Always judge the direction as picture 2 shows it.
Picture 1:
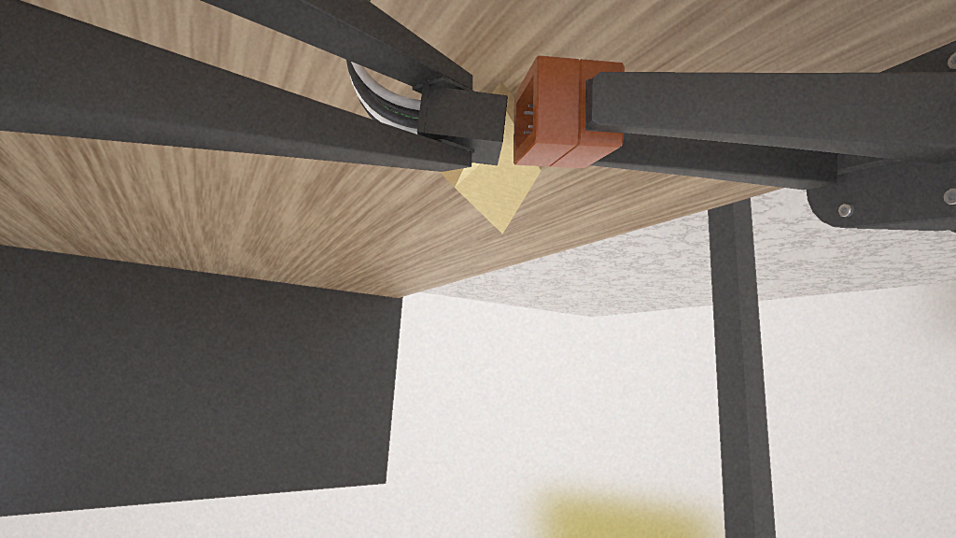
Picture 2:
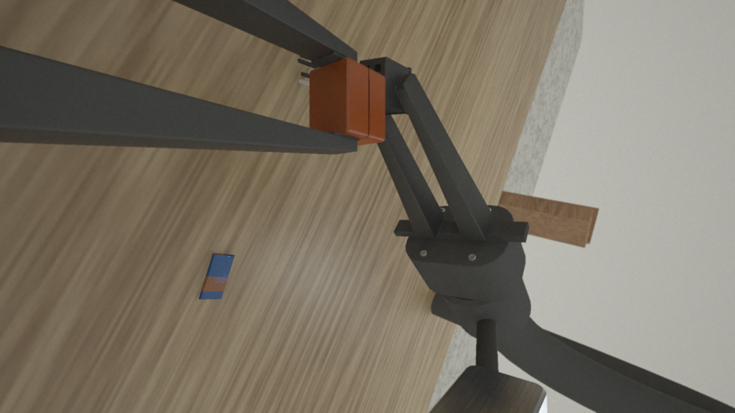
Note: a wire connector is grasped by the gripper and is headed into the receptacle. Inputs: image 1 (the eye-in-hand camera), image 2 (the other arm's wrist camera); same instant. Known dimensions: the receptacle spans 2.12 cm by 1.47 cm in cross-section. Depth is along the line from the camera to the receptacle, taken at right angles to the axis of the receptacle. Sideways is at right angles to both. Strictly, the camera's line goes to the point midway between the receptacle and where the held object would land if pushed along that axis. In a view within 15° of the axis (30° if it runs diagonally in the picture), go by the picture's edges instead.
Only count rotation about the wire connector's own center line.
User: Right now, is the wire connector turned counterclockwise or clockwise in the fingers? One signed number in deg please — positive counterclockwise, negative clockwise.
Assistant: -6
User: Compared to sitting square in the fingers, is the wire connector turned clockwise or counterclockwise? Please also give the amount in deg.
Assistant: 6° clockwise
